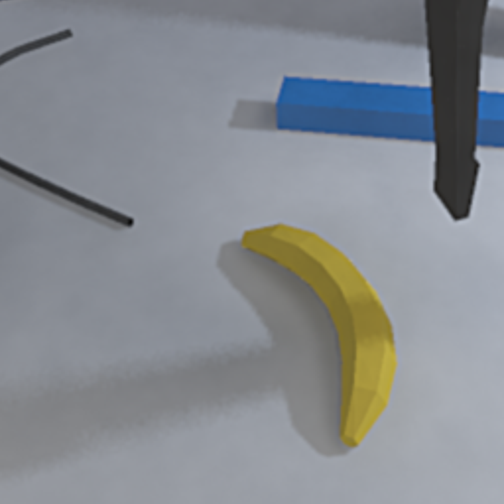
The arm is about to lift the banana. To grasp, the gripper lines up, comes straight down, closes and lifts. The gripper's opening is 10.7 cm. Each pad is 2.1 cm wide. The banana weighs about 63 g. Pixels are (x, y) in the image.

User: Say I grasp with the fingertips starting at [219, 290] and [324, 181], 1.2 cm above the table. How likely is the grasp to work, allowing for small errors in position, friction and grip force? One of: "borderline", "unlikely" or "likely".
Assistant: borderline
